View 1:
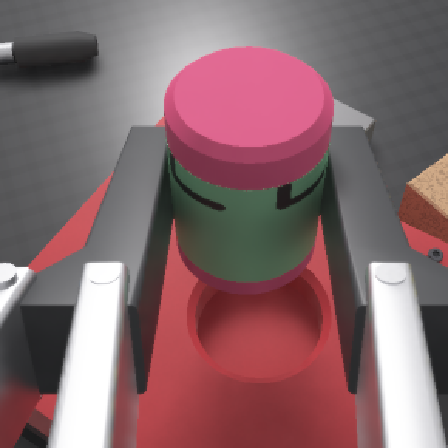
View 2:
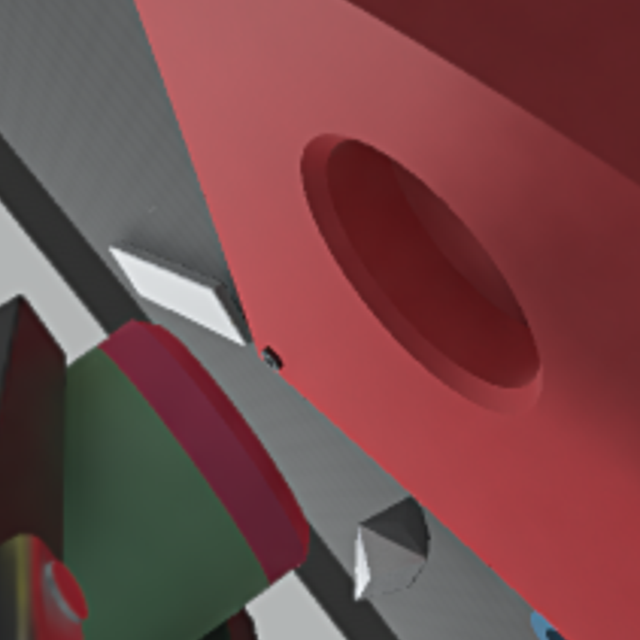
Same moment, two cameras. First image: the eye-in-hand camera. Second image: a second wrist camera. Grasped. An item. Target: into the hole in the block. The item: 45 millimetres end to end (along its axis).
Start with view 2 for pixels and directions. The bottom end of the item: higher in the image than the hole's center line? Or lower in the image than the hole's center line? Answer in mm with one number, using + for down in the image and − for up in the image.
0.1
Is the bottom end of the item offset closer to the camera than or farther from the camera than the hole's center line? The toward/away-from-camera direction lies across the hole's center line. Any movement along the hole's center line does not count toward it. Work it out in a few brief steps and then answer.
View 2: leading end at (232, 430), hole at (416, 277)
View 1: leading end at (245, 240), hole at (258, 313)
Let g be the gap along the axis, d the offset away from view 2's camera, and s the offset downward in view 2
s ≈ 0.1 mm
In view 2 it looks 25.4 mm out along the axis: 0.93 g + 0.37 d = 25.4
In view 1 it looks 16.3 mm out along the axis: 0.44 g + 0.79 d - 0.43 s = 16.3
Solving: g = 24.5 mm, d = 7.0 mm
Answer: farther
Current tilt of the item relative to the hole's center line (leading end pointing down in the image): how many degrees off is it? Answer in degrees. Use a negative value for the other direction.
3
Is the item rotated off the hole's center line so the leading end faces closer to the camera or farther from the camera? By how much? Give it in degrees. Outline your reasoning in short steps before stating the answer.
If it were straight, the item would be seen about 78° from end-on
It's seen about 83° from end-on
Its tail end leans 83 - 78 = 5° farther from the camera, so its leading end points closer to the camera
Answer: closer, 5°
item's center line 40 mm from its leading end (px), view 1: (248, 112)
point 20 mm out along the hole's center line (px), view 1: (260, 274)
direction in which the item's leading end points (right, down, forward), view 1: [-0.01, 0.66, 0.75]
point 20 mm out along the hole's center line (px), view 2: (275, 393)
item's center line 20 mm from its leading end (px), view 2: (79, 540)
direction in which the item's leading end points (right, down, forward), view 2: [0.81, -0.58, 0.01]
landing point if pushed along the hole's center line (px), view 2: (399, 293)
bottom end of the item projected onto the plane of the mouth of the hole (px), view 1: (246, 290)
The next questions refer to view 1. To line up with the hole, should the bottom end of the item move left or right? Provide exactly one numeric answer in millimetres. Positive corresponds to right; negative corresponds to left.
3.4
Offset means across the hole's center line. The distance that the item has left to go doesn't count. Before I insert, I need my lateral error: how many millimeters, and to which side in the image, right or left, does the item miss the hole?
3.4 mm, left
